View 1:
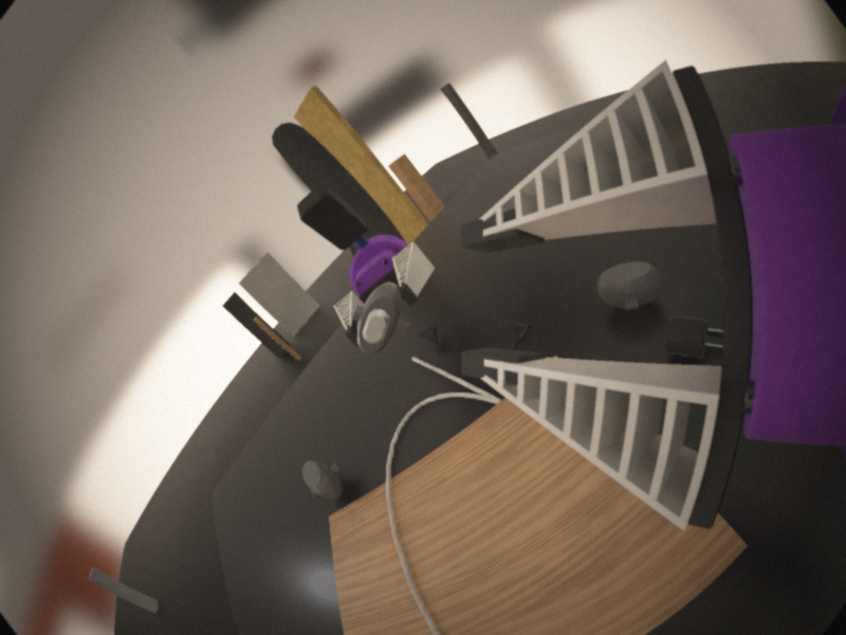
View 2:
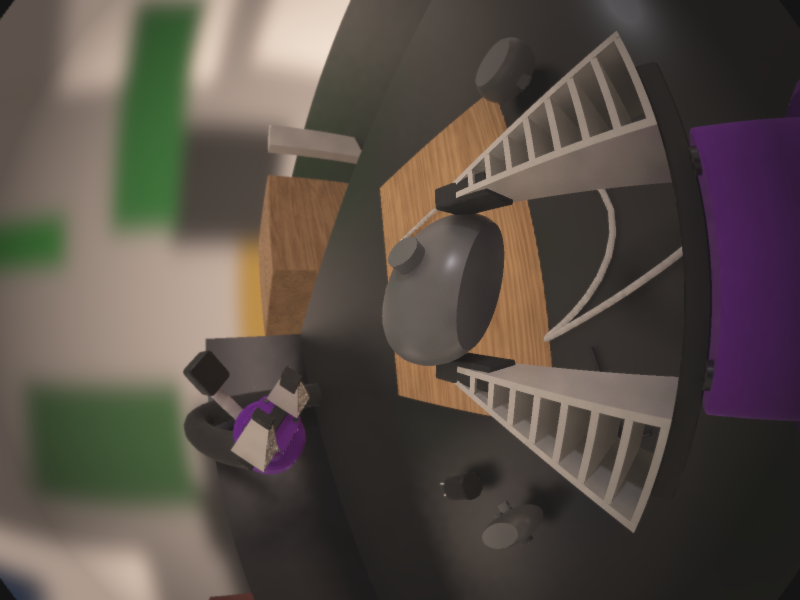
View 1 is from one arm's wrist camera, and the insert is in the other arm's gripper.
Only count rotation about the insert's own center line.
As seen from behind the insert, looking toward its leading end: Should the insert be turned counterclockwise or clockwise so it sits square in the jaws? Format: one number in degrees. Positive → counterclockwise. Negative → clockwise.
31
